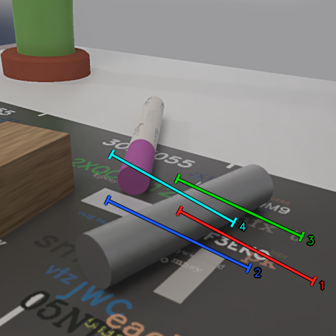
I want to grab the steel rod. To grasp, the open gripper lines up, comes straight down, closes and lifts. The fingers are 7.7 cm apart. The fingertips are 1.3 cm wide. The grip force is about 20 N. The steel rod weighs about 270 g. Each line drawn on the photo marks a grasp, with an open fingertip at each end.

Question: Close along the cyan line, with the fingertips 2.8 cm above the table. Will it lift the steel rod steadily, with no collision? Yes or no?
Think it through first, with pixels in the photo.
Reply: Open fingertips: [111, 154] and [233, 222]
Way in: clear.
Between the pads: nothing. They close 0.7 cm short of it.
Answer: No
